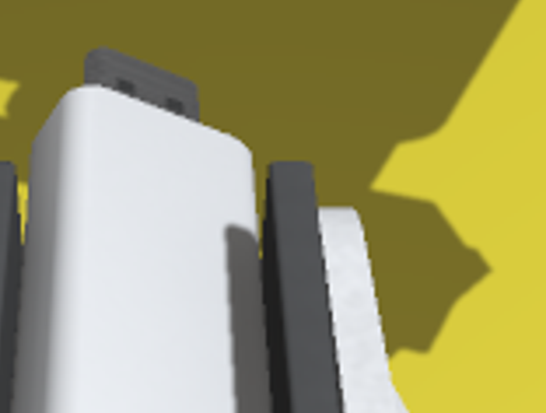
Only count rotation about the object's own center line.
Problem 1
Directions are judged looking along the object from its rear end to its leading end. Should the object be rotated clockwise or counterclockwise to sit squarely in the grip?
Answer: Counterclockwise
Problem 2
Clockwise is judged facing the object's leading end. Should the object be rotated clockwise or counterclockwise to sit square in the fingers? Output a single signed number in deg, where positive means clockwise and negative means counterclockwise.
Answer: 27.8
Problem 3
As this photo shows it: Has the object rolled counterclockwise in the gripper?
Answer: No
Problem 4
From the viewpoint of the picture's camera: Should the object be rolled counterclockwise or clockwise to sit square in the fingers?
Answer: Counterclockwise
